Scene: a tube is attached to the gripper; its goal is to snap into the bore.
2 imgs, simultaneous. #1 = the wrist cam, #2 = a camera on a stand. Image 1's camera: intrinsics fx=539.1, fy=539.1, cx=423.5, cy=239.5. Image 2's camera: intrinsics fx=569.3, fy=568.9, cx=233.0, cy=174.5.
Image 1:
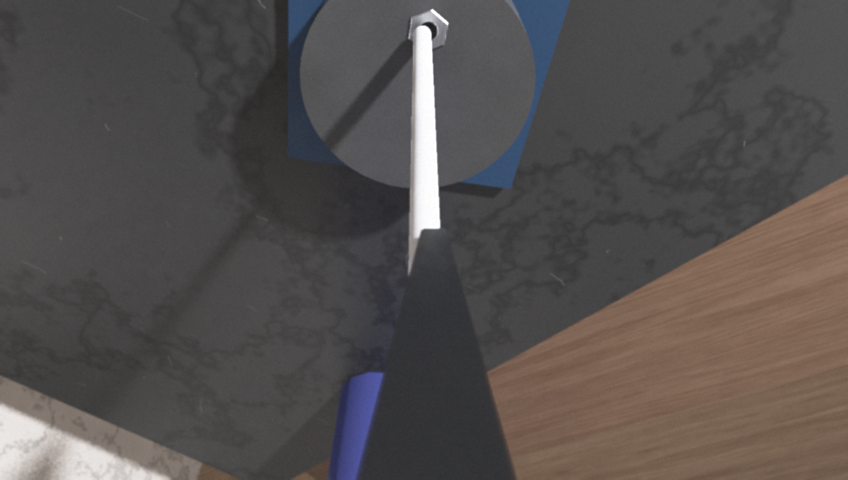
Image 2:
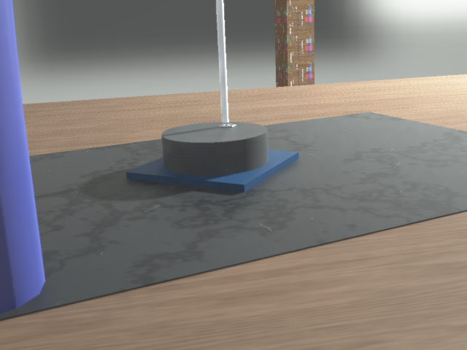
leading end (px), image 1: [422, 34]
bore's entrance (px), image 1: [428, 31]
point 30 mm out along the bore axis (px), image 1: [428, 63]
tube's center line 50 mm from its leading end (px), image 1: [423, 101]
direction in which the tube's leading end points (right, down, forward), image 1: [-0.01, -0.66, 0.75]
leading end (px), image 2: [225, 122]
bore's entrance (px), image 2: [227, 125]
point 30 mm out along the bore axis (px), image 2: [226, 90]
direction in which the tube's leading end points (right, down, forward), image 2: [0.04, 0.95, 0.31]
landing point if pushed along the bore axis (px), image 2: [225, 125]
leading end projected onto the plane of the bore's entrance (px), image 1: [422, 32]

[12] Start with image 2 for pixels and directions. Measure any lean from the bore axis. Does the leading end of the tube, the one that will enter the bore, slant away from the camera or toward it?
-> away

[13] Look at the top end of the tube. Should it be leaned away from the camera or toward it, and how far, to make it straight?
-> Away from the camera, 2 degrees

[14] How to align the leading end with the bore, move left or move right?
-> right

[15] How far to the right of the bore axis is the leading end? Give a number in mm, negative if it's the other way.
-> -2
